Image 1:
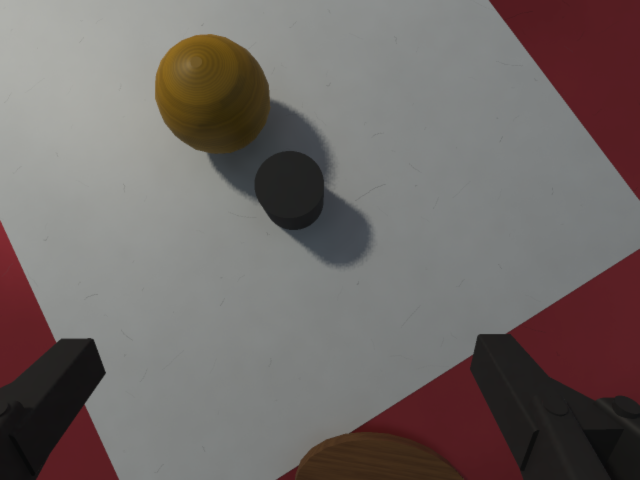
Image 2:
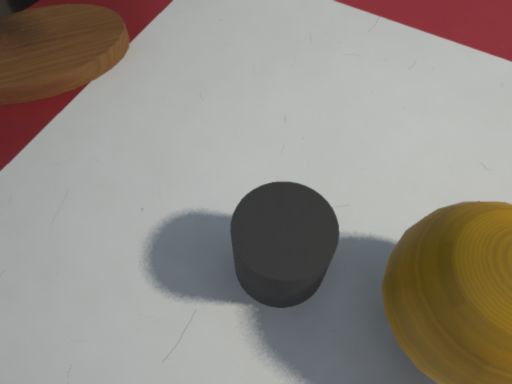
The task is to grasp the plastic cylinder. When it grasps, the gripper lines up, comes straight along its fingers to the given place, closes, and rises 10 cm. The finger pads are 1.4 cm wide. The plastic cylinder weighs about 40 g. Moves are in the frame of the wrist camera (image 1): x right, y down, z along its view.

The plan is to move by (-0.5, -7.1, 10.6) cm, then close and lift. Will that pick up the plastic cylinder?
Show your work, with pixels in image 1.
Open fingertips: (202, 174) and (386, 172)
Their height above the table: 3.4 cm
Way in: clear.
The fingers overlap it by 0.7 cm from their tips.
Width at the pads: 3.9 cm
Once gripped, the pads press on it head-on.
Weight: about 40 g
Center of mass: (291, 193)
The pads can hold that.
Answer: Yes

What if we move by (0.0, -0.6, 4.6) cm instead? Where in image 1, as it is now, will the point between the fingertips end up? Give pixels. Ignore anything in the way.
(296, 305)

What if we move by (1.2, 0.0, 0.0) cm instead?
(328, 354)

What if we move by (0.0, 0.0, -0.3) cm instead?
(285, 357)
